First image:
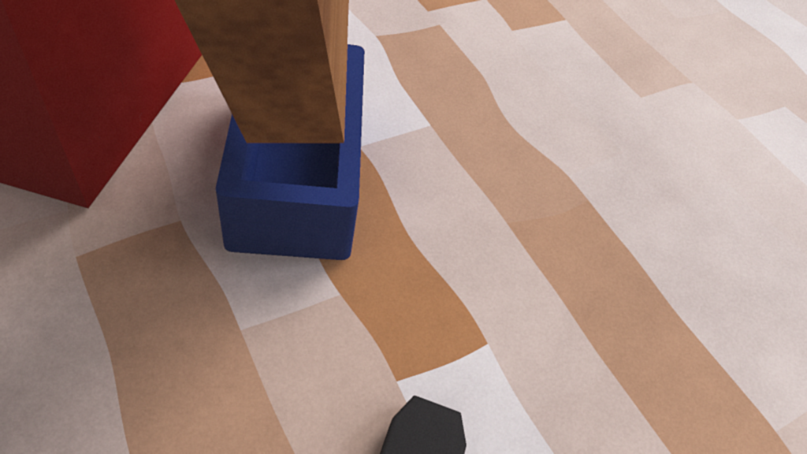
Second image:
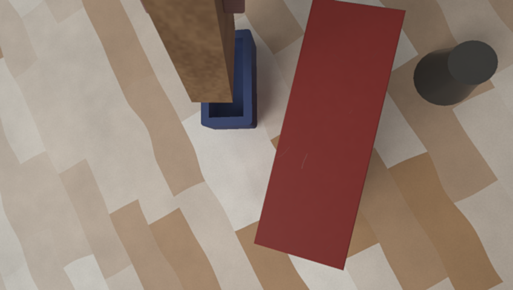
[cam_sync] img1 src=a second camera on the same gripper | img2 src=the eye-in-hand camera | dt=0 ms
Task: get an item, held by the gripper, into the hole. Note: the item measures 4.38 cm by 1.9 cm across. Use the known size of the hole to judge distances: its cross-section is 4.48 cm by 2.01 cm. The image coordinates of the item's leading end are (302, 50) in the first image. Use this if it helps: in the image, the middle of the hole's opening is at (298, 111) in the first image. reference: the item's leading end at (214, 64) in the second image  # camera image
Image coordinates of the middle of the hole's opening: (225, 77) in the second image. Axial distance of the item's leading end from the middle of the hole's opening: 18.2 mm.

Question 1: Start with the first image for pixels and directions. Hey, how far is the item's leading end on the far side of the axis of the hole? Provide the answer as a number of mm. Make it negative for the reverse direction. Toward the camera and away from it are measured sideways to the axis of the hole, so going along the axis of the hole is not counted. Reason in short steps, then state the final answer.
The first image: bottom at (302, 50), hole at (298, 111)
The second image: bottom at (214, 64), hole at (225, 77)
Let g be the gap along the axis, d the offset away from the first image's camera, and s the offset to the right in the first image
s ≈ 0.4 mm
In the first image it looks 12.4 mm out along the axis: 0.73 g + 0.68 d = 12.4
In the second image it looks 8.3 mm out along the axis: 0.39 g - 0.74 d + 0.55 s = 8.3
Solving: g = 18.2 mm, d = -1.3 mm
So: -1.3
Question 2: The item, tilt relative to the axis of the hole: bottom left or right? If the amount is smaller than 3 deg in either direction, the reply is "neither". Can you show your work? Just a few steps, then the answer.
Bottom at (302, 50)
10 mm back along its center line: (294, 19)
If it were straight, that would be at (303, 8)
The difference has a component of 8.7 px left
At about 5.25 px/mm, that's 8.7 / 5.25 = 1.7 mm
Its top leans asin(1.7 / 10) = 10° that way, so its bottom points right
So: Right
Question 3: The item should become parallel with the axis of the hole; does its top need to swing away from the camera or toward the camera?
Away
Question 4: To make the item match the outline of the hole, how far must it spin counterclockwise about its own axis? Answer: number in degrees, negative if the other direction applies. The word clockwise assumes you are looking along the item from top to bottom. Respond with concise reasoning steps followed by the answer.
Across its bottom, its midline runs from (260, 50) to (343, 50)
Matched to the hole, that would run from (260, 50) to (343, 51)
So it's rolled about 1° counterclockwise
So: -1
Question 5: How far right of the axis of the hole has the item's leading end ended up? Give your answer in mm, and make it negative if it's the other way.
0.4
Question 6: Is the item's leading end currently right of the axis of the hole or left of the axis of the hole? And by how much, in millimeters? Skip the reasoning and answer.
Right, 0.4 mm
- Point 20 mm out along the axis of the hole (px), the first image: (300, 39)
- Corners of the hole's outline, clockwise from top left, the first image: (266, 46), (346, 55), (337, 188), (241, 179)
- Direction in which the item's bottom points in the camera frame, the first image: [0.00, 0.33, 0.94]
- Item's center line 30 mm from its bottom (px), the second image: (203, 15)
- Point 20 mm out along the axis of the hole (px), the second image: (214, 65)
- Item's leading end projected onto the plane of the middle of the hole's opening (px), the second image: (224, 75)
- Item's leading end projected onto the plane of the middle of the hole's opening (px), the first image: (300, 115)
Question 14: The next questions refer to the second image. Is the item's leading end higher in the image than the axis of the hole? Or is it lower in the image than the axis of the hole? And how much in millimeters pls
Higher, 1.4 mm
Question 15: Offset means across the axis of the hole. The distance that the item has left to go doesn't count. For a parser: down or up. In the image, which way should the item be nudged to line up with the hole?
down
